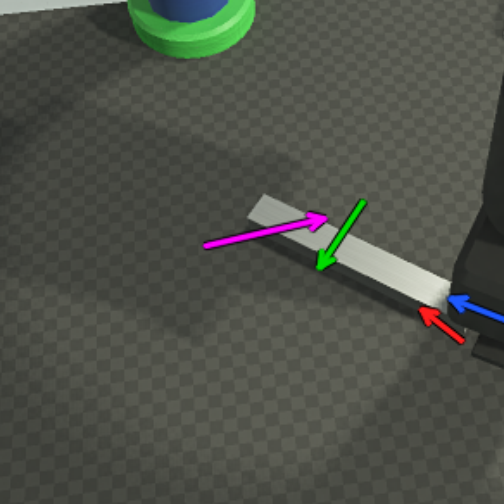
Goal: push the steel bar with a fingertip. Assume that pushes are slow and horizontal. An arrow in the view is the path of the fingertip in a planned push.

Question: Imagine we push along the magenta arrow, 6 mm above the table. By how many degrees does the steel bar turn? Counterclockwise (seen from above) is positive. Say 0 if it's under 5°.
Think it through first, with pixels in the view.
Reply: The push goes from (205, 245) to (323, 218).
In the view, it goes mostly right.
The center of mass is at (361, 261).
The push's line passes above the center of mass.
Pushing right, above the center of mass, turns it clockwise.
Answer: -24
